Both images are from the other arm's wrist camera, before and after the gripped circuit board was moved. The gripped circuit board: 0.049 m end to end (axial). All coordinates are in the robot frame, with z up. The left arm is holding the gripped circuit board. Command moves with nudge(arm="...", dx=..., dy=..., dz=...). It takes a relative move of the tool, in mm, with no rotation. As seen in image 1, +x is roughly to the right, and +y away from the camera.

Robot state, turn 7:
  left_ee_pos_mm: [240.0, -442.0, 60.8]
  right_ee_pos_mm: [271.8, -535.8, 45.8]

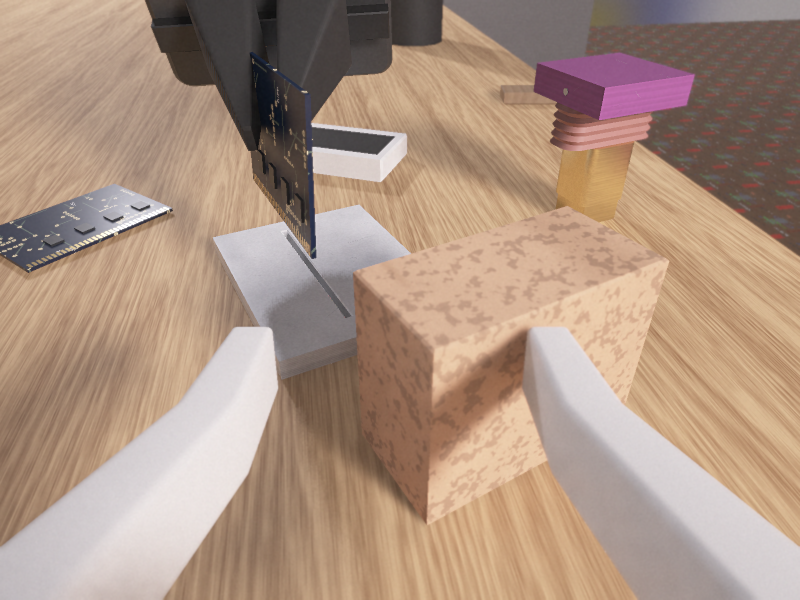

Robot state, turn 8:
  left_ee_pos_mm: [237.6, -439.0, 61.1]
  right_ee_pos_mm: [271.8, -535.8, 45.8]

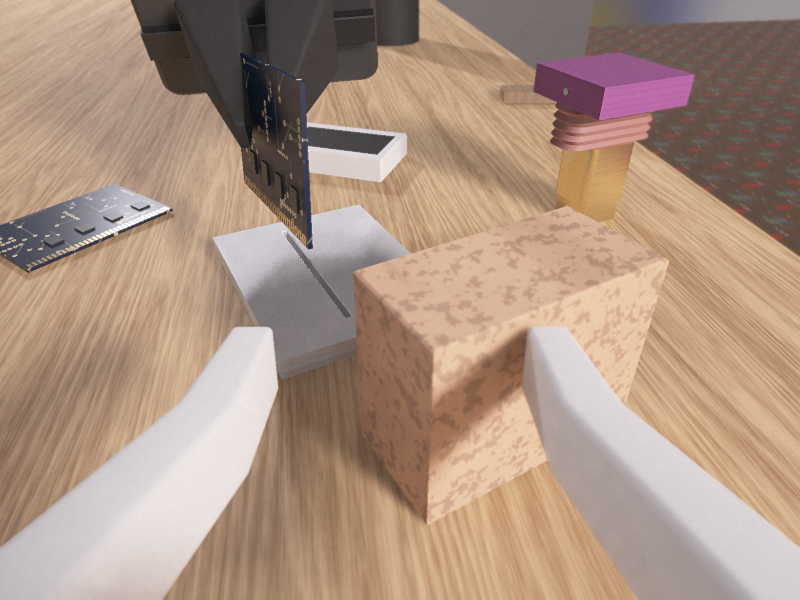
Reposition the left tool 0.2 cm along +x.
nudge(arm="left", dx=2.0, dy=0.0, dz=0.0)

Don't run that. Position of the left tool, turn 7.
[240.0, -442.0, 60.8]
